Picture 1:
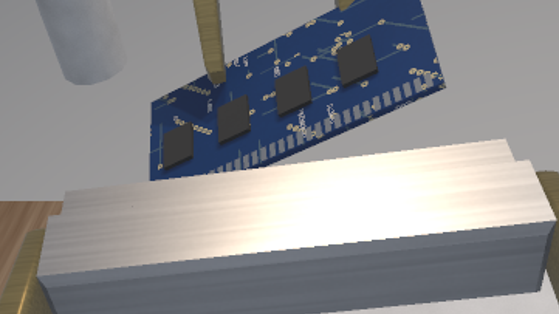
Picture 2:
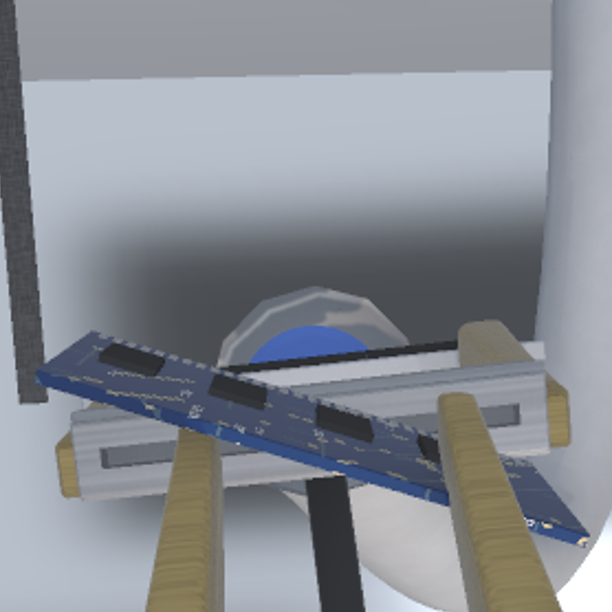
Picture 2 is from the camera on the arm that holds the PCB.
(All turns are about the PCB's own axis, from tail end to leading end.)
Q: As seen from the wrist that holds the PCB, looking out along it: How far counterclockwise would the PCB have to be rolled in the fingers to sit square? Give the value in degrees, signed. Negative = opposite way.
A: 23
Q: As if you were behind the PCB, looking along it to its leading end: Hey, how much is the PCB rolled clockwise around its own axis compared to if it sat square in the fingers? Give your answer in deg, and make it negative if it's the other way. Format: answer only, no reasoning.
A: 23
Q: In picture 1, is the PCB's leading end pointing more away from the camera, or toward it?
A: Toward
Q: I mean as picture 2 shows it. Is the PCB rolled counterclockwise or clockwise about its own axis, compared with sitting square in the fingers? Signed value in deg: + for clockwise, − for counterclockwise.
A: 23
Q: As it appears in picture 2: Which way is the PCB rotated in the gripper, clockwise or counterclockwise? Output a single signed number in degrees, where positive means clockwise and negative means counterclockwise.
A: 23
